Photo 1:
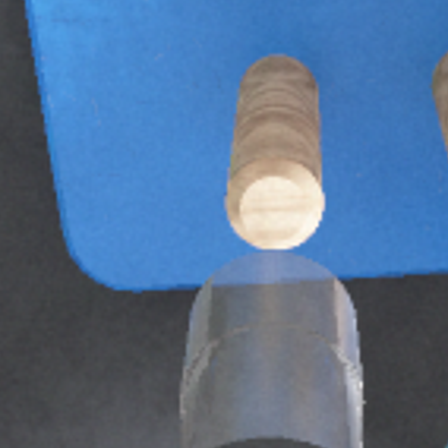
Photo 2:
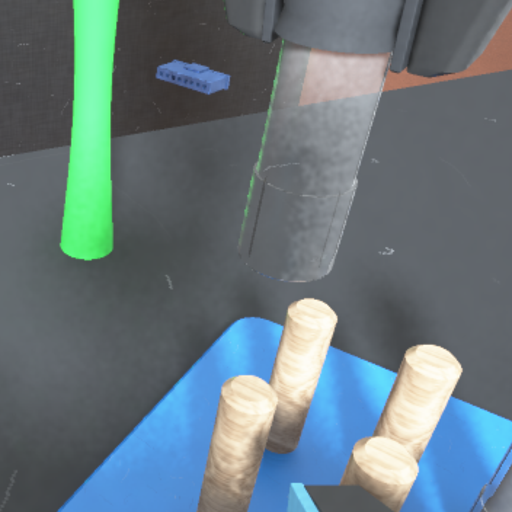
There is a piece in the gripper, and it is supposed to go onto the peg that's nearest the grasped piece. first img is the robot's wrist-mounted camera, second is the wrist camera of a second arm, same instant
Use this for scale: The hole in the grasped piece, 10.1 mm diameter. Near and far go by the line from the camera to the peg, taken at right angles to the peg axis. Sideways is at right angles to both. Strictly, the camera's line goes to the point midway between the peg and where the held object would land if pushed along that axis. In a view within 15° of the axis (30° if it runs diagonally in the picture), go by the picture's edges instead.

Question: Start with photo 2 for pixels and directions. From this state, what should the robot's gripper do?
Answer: It's lined up and straight, so guide it straight on.
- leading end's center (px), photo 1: (273, 327)
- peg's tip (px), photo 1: (274, 209)
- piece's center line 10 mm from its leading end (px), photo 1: (272, 384)
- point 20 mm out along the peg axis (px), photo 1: (270, 294)
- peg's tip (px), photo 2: (250, 388)
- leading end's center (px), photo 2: (284, 256)
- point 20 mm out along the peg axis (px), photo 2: (273, 292)
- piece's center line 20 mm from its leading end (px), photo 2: (316, 126)
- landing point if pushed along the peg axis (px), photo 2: (252, 389)
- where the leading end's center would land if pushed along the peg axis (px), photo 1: (277, 209)
